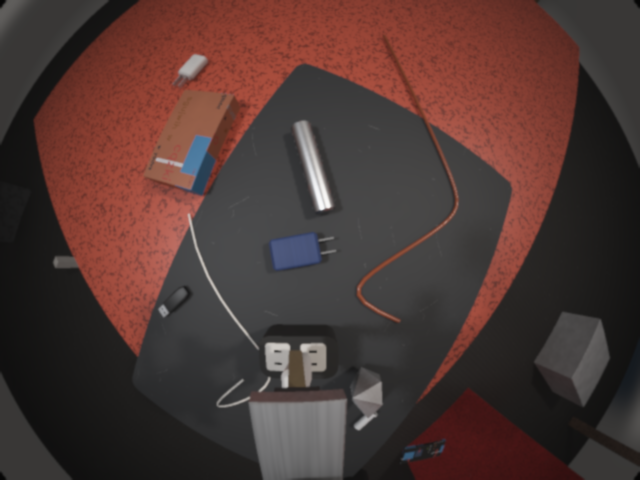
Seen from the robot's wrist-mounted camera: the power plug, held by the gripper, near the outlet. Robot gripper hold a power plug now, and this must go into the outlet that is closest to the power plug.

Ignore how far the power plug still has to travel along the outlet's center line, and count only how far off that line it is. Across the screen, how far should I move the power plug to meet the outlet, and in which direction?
6.9 mm to the right
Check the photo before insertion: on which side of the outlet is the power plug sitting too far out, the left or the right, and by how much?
The left, 6.9 mm
